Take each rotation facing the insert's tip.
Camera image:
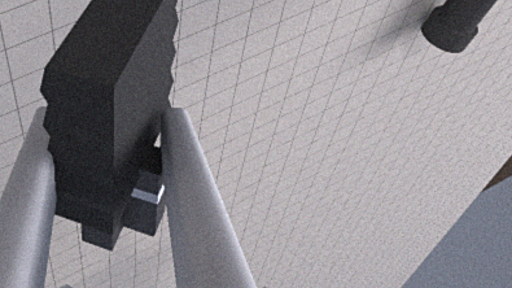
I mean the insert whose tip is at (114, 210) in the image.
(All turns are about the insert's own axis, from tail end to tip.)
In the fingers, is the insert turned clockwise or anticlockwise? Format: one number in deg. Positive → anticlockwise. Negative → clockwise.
21

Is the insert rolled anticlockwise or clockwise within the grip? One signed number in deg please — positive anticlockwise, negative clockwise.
21
